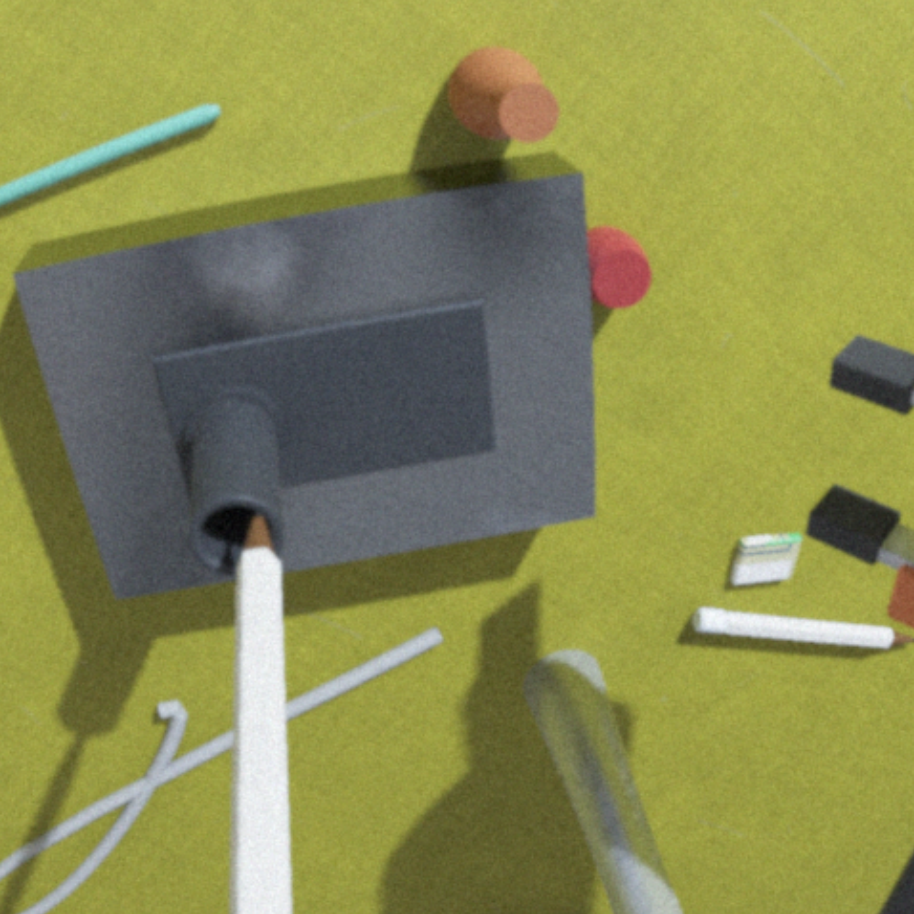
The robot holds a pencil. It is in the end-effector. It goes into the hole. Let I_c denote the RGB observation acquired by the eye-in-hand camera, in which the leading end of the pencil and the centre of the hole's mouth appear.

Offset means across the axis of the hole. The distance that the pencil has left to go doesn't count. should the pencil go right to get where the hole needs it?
no
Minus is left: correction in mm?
-4.8 mm
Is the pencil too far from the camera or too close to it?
Too close to the camera, by 7.6 mm.
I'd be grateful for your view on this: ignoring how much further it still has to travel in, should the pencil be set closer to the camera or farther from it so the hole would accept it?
farther
